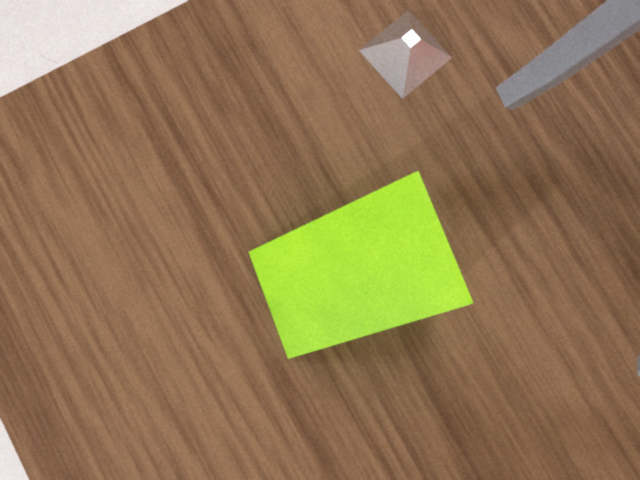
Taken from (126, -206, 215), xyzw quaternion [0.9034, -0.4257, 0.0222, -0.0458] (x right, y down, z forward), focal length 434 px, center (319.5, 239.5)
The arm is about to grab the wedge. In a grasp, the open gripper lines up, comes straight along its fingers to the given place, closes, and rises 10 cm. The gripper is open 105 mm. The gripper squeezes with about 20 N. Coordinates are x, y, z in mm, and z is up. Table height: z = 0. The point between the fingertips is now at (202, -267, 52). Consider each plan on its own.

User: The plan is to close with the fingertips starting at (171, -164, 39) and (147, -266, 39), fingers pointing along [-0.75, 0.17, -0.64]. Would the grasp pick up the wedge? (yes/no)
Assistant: yes

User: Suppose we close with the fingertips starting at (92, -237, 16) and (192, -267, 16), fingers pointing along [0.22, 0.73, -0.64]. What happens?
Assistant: It slips out as the fingers close.

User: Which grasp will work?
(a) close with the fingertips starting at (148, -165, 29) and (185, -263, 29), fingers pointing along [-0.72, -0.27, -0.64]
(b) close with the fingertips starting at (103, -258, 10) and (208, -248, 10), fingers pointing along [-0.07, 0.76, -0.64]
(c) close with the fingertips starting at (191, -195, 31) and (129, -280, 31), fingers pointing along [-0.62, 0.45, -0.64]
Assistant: (c)
